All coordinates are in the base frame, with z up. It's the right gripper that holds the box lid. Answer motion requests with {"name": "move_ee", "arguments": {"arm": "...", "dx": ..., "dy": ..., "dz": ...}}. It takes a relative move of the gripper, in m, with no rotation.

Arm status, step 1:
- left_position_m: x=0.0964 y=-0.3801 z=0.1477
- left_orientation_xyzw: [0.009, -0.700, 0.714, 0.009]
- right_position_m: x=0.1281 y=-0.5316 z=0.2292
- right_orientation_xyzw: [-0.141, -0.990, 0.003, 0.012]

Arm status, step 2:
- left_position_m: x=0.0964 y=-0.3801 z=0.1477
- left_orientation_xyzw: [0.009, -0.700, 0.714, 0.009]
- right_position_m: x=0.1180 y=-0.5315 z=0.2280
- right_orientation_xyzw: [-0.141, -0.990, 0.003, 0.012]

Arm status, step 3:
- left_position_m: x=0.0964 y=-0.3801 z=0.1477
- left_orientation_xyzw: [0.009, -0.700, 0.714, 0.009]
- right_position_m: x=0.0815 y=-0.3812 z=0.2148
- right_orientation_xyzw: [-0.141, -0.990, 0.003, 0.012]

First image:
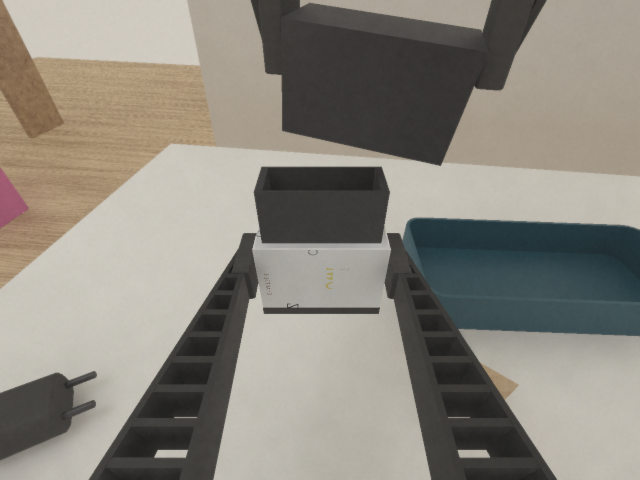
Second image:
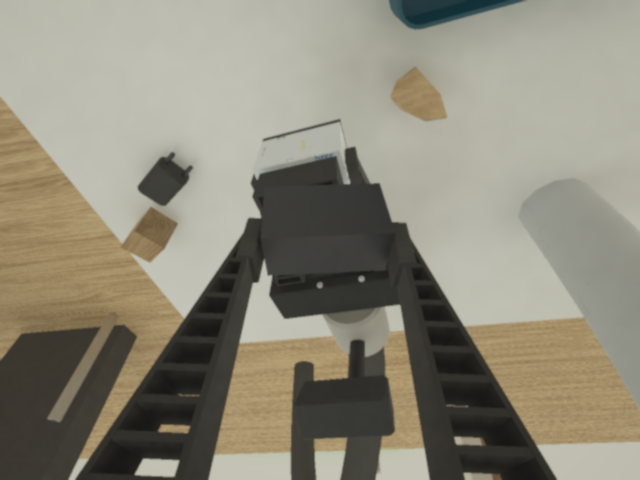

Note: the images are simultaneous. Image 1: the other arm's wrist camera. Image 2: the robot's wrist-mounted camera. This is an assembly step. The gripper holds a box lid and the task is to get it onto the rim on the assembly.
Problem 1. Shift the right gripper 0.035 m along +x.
{"name": "move_ee", "arguments": {"arm": "right", "dx": 0.0350, "dy": 0.0000, "dz": 0.0000}}
